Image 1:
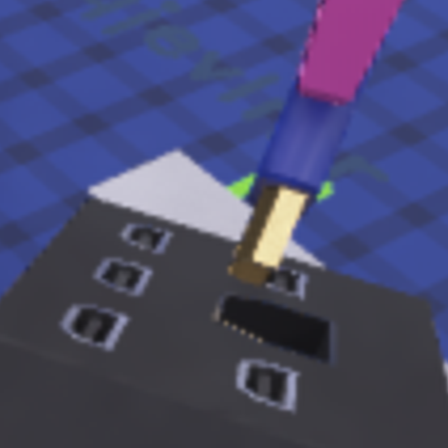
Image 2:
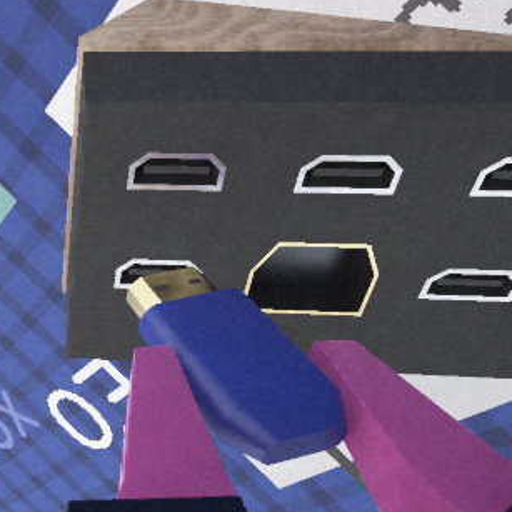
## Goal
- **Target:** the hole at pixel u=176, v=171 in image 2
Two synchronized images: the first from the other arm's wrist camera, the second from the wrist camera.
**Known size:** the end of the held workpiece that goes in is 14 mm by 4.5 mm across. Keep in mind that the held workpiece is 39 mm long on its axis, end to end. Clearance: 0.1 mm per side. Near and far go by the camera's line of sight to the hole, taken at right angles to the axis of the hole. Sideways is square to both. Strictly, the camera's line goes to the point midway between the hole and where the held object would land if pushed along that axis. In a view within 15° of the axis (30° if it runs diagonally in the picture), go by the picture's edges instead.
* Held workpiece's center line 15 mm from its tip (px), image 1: (300, 150)
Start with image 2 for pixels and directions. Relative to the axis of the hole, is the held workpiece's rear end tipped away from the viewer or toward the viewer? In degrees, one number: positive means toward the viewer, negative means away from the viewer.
-9
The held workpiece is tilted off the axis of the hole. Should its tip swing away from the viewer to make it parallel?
Yes
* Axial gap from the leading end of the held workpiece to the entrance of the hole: 12.1 mm
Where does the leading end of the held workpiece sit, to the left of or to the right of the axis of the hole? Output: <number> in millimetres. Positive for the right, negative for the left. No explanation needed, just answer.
-6.0
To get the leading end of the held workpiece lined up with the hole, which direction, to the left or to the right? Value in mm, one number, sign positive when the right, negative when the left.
6.0
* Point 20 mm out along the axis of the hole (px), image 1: (149, 168)
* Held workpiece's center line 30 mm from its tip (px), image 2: (264, 398)
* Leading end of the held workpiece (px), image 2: (164, 281)
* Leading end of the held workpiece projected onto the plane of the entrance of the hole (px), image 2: (157, 245)
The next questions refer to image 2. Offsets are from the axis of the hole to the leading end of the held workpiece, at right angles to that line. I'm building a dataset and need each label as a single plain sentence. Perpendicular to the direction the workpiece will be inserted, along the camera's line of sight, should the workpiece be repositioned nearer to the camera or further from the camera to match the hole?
It should be repositioned nearer to the camera.
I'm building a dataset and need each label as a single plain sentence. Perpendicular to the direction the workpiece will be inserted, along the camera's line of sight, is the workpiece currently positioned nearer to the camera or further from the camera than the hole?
It is positioned further from the camera.
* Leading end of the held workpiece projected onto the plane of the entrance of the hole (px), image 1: (210, 366)
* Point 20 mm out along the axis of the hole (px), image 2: (192, 230)
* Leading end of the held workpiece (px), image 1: (249, 272)
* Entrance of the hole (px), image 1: (93, 324)
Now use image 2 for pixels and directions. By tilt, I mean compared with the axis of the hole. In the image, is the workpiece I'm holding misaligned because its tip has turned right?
No
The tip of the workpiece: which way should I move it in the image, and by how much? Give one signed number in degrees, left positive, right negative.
-20°
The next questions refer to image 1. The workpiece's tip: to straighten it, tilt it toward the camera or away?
Away, by 22°.
